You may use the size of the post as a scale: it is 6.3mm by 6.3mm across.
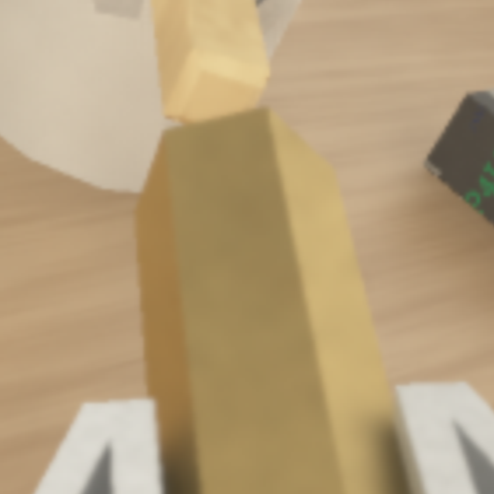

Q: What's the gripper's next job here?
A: Turn the held item 4° clockwise, as seen from its back end. Then push it straight on.
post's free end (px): (217, 101)
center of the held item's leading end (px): (232, 188)
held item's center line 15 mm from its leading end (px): (254, 324)
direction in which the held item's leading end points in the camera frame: [-0.02, -0.59, 0.81]
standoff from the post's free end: 11.5 mm
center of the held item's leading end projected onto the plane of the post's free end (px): (218, 101)
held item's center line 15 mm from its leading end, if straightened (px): (254, 325)
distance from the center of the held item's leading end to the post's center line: 0.1 mm
